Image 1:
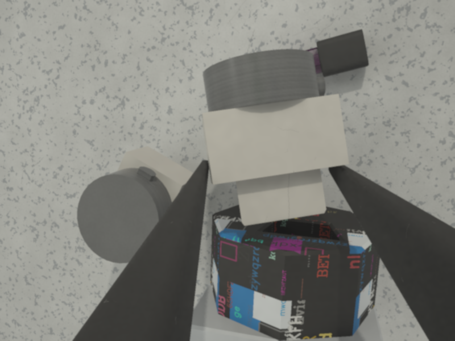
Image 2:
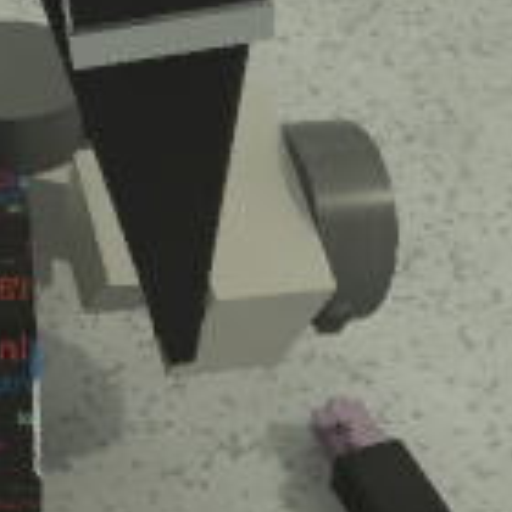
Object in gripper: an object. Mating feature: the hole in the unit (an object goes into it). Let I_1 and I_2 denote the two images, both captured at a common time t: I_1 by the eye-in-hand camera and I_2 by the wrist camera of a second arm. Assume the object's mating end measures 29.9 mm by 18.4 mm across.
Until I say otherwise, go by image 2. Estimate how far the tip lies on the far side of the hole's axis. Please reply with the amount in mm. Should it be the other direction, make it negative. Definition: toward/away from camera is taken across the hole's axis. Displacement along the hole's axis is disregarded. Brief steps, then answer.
Image 2: tip at [80, 242], hole at [33, 344]
Image 1: tip at [279, 216], hole at [301, 227]
Let g be the gap along the axis, d the offset away from image 2's camera, and s the offset downward in image 2
s ≈ -19.3 mm
In image 2 it looks 9.8 mm out along the axis: 1.0 g - 0.02 d = 9.8
In image 1 it looks -8.1 mm across the axis (right is positive): -0.7 d + 0.72 s = -8.1
Solving: g = 9.6 mm, d = -8.3 mm
Answer: -8.3
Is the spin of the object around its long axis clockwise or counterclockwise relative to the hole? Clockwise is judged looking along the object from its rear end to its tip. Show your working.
Across its tip, its midline runs from [64, 182] to [97, 306]
Matched to the hole, that would run from [60, 197] to [102, 291]
So it's rolled about 18° counterclockwise
Answer: counterclockwise
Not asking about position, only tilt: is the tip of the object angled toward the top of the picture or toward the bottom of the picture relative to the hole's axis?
down
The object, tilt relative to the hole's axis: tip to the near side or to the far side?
near side
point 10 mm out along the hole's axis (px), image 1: [303, 204]
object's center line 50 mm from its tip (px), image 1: [259, 83]
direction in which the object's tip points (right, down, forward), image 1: [0.15, 0.99, 0.00]
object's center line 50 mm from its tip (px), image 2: [318, 222]
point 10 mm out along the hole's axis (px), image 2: [84, 342]
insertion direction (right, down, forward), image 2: [-1.00, 0.04, -0.01]
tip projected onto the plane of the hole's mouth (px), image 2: [30, 245]
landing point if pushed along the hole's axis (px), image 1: [278, 241]
